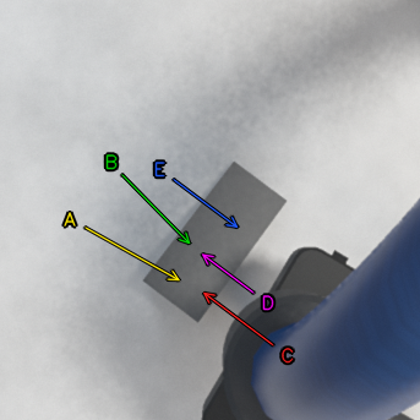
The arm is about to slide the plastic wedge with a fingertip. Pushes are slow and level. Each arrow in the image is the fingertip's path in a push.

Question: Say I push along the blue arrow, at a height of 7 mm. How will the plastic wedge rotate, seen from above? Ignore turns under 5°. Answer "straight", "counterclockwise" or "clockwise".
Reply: clockwise
